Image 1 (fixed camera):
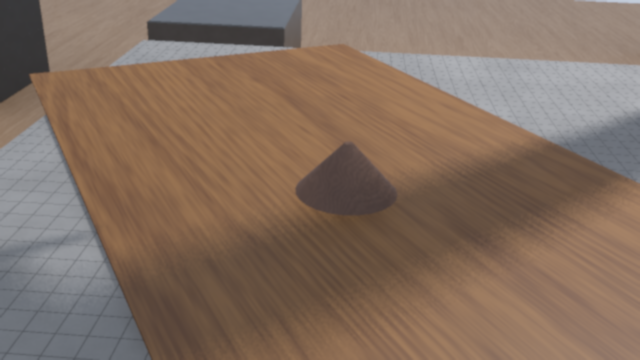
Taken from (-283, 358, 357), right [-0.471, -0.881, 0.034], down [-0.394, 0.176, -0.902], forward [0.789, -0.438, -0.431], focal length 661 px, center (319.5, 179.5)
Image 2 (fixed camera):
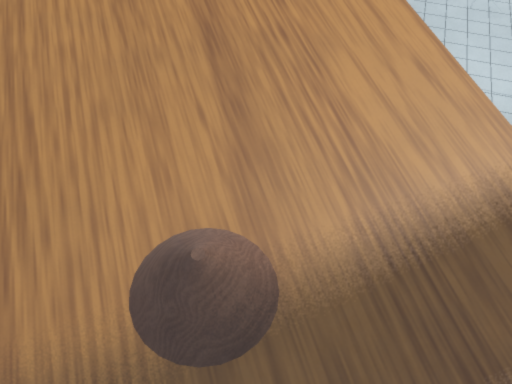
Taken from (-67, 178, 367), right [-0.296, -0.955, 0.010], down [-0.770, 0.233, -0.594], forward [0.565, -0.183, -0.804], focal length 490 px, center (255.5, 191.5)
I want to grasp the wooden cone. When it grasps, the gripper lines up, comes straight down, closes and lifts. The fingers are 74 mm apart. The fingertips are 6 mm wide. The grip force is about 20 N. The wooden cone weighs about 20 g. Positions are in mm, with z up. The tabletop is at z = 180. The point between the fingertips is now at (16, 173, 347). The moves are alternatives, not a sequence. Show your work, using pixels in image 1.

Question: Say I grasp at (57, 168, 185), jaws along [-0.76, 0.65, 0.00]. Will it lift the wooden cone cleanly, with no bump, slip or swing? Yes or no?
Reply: Open fingertips: (308, 185) and (333, 140)
Their height above the table: 5 mm
Way in: a finger hits the wooden cone at (312, 177).
Answer: No

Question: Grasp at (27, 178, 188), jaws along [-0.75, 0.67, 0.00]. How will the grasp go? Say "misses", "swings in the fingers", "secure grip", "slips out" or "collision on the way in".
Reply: Open fingertips: (317, 205) and (344, 154)
Their height above the table: 8 mm
Way in: clear.
The fingers overlap it by 20 mm from their tips.
They meet a corner or a slope.
That's too steep for friction to hold.
Answer: slips out
